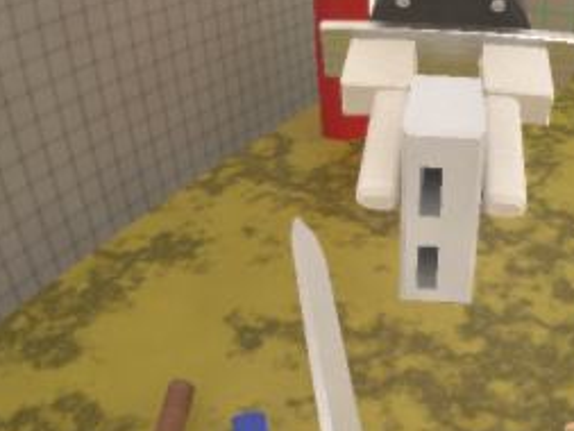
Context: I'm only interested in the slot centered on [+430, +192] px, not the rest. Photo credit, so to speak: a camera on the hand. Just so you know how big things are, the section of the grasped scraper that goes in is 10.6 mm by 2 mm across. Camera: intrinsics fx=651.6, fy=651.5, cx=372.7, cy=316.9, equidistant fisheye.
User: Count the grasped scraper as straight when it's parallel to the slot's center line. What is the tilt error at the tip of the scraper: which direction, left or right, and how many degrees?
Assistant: Left, 18.6°

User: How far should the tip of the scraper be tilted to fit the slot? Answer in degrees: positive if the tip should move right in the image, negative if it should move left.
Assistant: +18.6°

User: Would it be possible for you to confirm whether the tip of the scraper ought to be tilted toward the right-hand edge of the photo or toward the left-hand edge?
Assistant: It ought to be tilted toward the right-hand edge.

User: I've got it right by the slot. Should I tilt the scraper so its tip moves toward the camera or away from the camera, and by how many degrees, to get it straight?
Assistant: Tip away from the camera, 3.4°

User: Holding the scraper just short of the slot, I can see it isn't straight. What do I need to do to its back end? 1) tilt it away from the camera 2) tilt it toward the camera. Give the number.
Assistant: 2

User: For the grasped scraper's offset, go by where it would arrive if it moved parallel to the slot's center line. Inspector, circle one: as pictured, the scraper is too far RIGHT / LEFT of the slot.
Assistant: Left

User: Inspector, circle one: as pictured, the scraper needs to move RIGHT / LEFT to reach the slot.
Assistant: Right

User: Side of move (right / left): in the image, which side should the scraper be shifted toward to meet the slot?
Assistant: Right

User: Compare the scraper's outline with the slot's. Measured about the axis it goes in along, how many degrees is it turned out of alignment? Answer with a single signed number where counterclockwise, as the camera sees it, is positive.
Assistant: +30.9 degrees

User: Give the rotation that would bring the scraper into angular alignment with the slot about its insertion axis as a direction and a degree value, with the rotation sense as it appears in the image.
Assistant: clockwise 30.9 deg

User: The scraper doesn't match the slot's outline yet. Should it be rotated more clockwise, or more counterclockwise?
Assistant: It should be rotated more clockwise.
